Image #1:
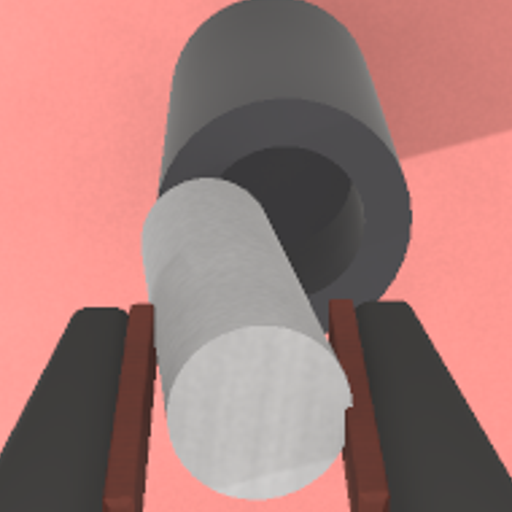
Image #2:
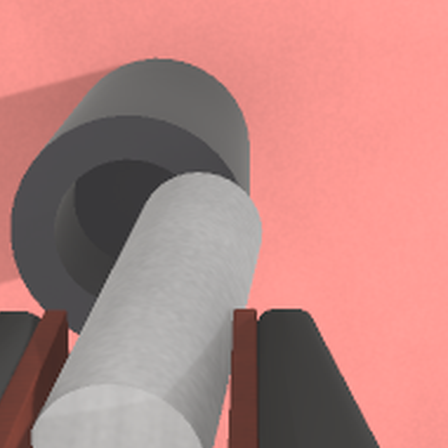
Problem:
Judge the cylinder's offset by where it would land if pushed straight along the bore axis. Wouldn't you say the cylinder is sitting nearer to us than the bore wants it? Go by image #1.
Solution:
No
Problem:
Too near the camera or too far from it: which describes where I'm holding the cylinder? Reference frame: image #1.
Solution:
Too far from it.
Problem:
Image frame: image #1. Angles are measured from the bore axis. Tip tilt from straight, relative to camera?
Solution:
6° away from the camera.
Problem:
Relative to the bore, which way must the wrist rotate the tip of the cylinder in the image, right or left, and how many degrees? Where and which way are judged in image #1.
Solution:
Right, 6 degrees
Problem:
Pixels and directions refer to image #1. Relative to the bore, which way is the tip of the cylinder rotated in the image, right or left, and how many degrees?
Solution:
Left, 6 degrees
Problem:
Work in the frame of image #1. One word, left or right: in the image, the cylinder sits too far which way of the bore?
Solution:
left
